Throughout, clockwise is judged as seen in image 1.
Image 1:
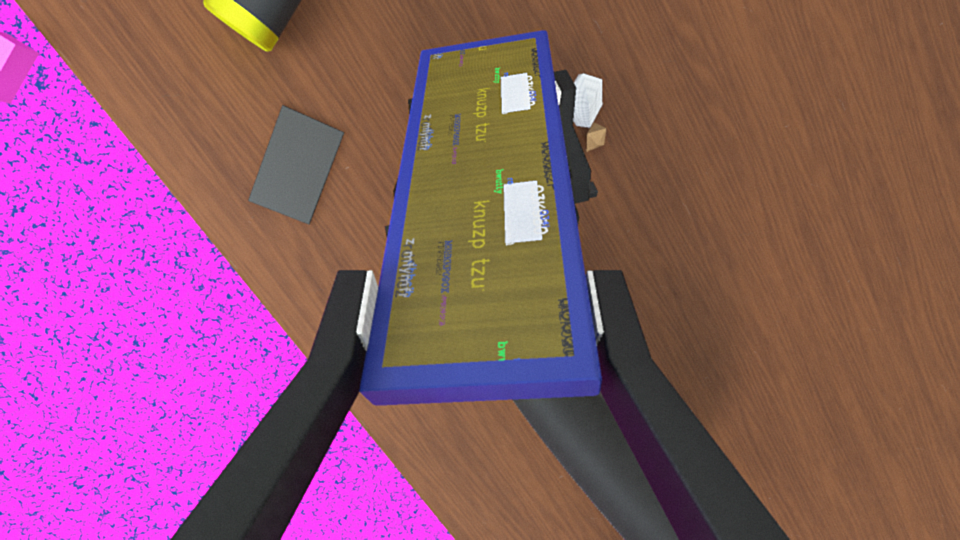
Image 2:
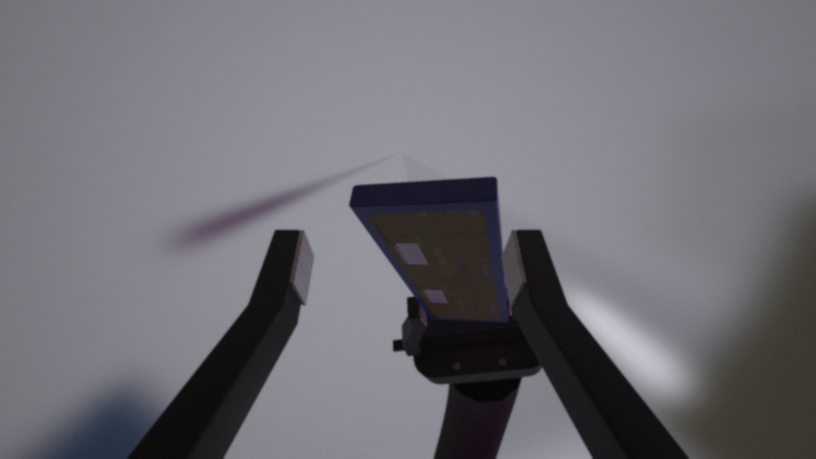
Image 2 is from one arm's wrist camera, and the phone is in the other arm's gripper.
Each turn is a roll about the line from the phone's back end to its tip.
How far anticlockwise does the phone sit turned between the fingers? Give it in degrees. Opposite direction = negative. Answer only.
10
